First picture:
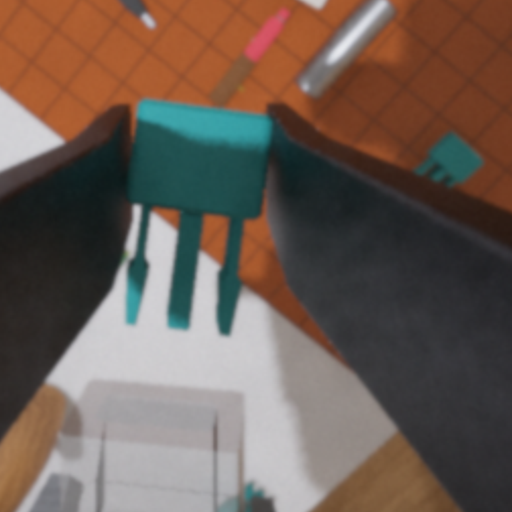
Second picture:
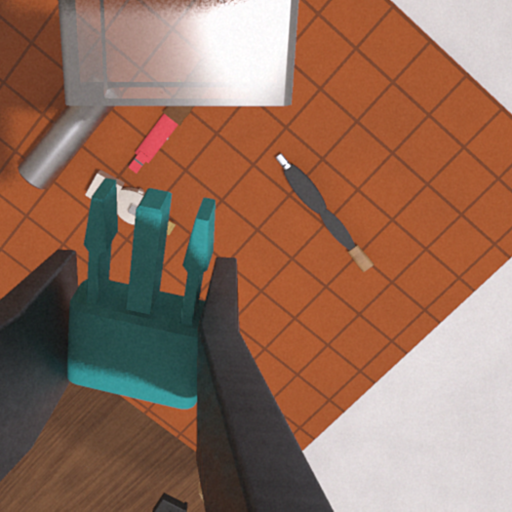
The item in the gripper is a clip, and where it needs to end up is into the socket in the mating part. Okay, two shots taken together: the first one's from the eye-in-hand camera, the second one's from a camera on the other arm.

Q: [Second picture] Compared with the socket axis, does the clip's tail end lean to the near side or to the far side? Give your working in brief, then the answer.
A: Tip at [154, 198]
30 mm back along its center line: [138, 343]
If it were straight, that would be at [157, 357]
The difference has a component of 12.2 px to the far side
At about 3.05 px/mm, that's 12.2 / 3.05 = 4.0 mm
Its tail end leans asin(4.0 / 30) = 8° that way, so its tip points to the near side
Answer: far side
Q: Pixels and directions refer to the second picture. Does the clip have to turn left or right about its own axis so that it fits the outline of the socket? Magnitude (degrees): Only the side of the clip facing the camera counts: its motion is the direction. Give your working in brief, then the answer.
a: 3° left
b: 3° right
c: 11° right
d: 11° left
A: Across its tip, its midline runs from [98, 187] to [212, 210]
Matched to the socket, that would run from [95, 192] to [213, 204]
So it's rolled about 11° left
Answer: c
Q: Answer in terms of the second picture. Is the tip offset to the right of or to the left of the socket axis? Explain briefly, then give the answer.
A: Tip at [154, 198], socket at [178, 92]
Gap along the axis ≈ 16.7 mm
Pushed straight in, it lands at [153, 92]
Its miss has a component of 25.4 px left
Scale that way ≈ 6.72 px/mm
Offset = 25.4 / 6.72 = 3.8 mm
Answer: left
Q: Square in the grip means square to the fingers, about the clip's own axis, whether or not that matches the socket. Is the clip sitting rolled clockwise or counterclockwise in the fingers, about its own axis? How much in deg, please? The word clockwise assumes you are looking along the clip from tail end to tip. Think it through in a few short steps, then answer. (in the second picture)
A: Across its tip, its midline runs from [98, 187] to [212, 210]
Square in the fingers, that would run from [97, 188] to [212, 208]
So it's rolled about 4° counterclockwise
Answer: counterclockwise, 4°
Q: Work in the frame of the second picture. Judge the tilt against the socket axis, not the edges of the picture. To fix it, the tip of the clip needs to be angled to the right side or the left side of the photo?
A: It needs to be angled to the left side.
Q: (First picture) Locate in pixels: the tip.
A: [177, 323]
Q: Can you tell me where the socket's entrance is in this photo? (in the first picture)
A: [156, 412]
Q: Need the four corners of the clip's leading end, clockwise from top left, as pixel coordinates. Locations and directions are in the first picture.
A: [126, 310], [226, 322], [231, 337], [124, 324]
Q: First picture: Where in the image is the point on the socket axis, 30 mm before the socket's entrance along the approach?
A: [156, 250]
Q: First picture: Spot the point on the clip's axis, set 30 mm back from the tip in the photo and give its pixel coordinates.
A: [199, 157]
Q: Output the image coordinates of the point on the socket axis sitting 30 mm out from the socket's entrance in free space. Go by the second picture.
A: [178, 273]
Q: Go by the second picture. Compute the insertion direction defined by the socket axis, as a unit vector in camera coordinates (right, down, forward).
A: [0.00, -0.91, -0.41]
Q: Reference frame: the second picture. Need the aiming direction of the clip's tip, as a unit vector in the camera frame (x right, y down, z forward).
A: [0.12, -0.84, -0.52]
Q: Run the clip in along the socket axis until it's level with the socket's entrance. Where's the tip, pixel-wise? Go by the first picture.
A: [177, 413]
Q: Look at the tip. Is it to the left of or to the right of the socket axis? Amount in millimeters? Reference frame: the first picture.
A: right, 3.7 mm
